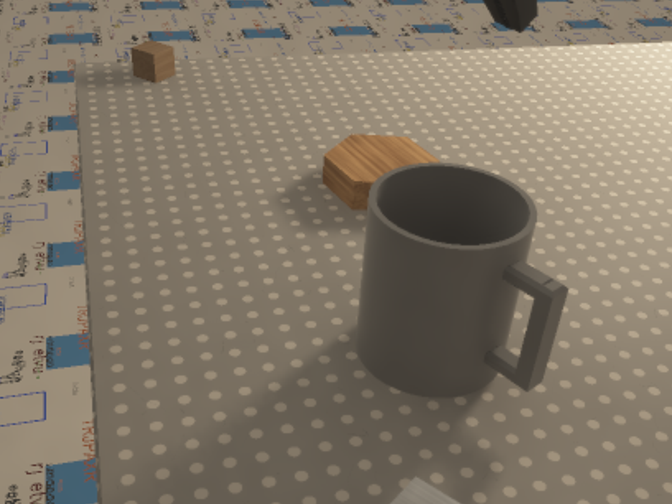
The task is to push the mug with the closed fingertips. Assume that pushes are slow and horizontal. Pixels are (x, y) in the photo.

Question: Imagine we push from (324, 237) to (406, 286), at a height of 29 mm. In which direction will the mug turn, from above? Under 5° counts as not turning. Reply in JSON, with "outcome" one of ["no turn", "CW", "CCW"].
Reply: {"outcome": "no turn"}
